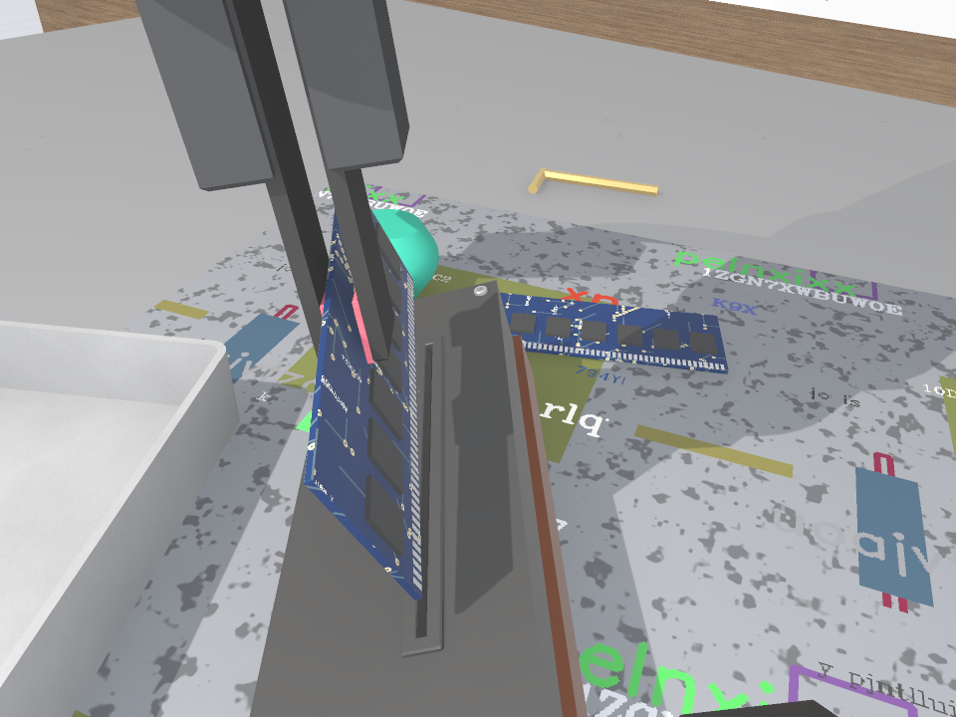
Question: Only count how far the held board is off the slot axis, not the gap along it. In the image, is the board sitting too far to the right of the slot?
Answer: Yes
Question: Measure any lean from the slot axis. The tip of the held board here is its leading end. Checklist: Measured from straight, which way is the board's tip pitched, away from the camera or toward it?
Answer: The tip is pitched 5° away from the camera.
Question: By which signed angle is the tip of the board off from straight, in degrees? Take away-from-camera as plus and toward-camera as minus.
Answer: +5°
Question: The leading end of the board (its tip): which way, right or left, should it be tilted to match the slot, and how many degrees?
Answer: Left, 10°
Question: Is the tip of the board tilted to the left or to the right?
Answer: The tip is tilted to the right.
